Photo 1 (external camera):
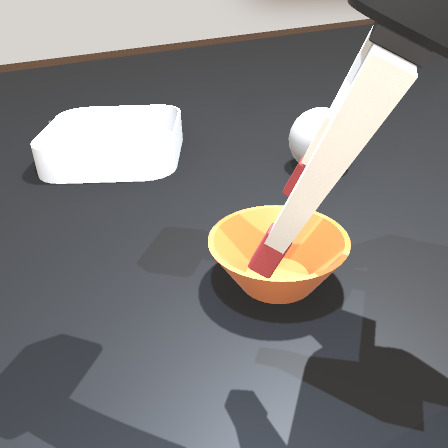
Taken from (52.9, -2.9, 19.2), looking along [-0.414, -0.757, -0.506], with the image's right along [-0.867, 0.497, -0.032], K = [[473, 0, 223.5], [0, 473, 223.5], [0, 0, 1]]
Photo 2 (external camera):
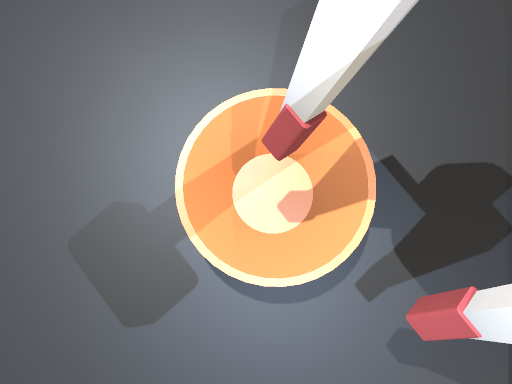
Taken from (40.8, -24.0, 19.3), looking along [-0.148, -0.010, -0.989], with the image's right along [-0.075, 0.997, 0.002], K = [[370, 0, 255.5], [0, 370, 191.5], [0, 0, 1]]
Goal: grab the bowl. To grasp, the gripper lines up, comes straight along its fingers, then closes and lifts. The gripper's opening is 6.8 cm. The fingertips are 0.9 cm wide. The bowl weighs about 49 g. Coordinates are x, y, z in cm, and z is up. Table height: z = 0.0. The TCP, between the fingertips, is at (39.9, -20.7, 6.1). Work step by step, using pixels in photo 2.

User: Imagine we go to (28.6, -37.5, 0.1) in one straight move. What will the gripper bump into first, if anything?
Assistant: Path of the gripper's tip: (348, 228) to (33, 12)
Height above the table: 6.1 cm to 0.1 cm
After 10.8 cm, a finger hits the bowl at (189, 153).
Answer: The bowl
